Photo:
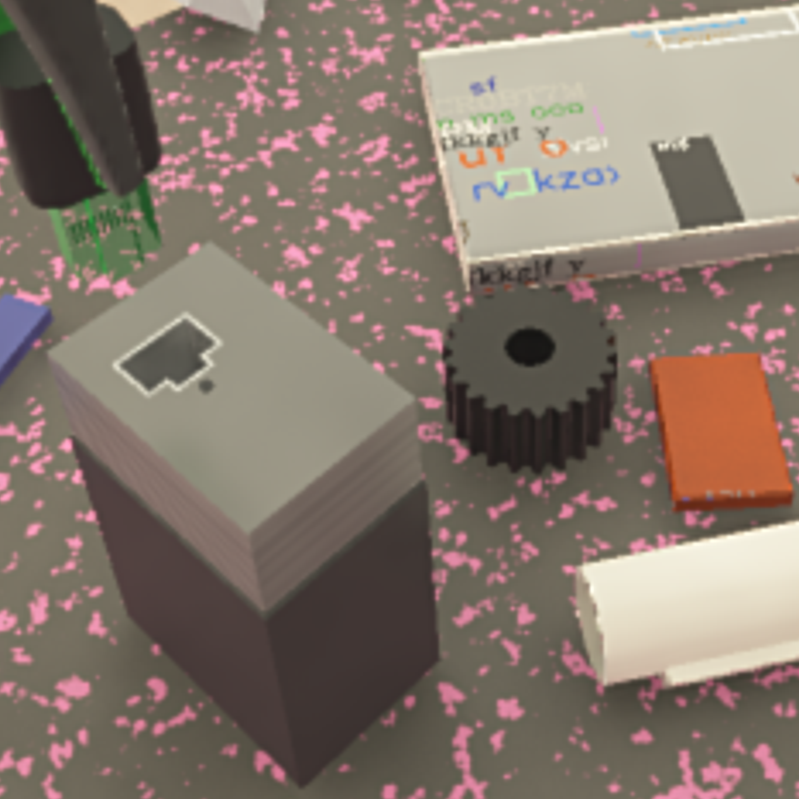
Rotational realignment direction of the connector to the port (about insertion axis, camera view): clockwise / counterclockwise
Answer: counterclockwise
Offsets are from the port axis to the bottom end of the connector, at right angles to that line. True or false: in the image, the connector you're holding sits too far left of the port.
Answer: True
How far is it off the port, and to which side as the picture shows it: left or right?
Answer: 4 mm to the left
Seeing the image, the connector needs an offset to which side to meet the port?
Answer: The right
